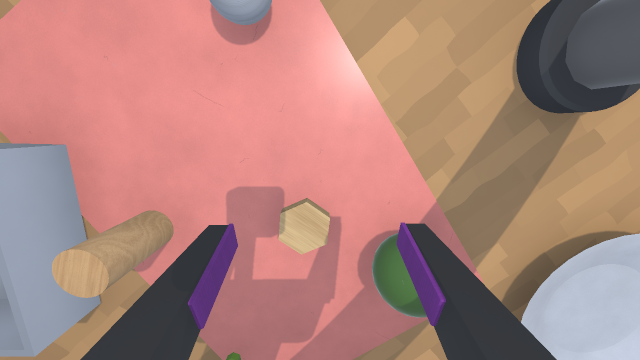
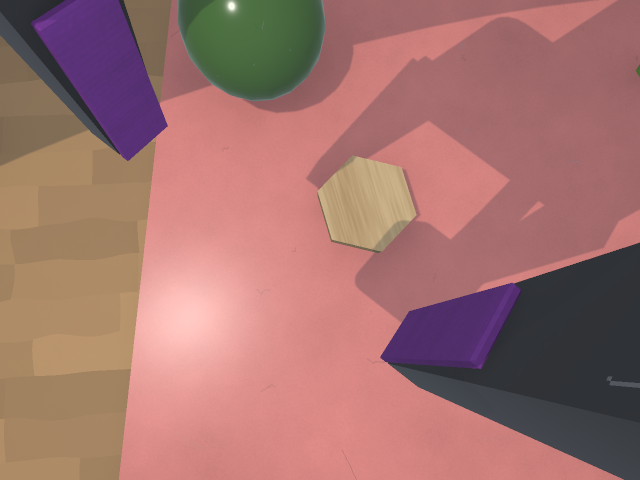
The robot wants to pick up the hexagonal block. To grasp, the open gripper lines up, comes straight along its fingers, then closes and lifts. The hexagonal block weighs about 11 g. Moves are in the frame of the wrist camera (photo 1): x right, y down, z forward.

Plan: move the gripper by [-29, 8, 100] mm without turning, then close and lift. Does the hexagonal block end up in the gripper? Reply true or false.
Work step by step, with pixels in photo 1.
Open fingertips: [244, 216] and [324, 216]
Their height above the table: 8 mm
Way in: a finger hits the hexagonal block at [325, 225].
Answer: false

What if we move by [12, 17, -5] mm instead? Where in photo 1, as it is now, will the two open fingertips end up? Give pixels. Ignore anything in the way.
[263, 281] and [433, 279]

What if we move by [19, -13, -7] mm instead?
[278, 204] and [451, 203]

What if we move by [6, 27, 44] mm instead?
[272, 262] and [383, 261]

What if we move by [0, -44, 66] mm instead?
[269, 149] and [366, 149]

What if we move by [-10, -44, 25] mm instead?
[233, 139] and [362, 139]

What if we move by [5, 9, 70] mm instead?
[278, 223] and [372, 223]

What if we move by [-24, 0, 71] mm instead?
[238, 211] and [332, 210]

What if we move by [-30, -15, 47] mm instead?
[215, 192] and [325, 191]
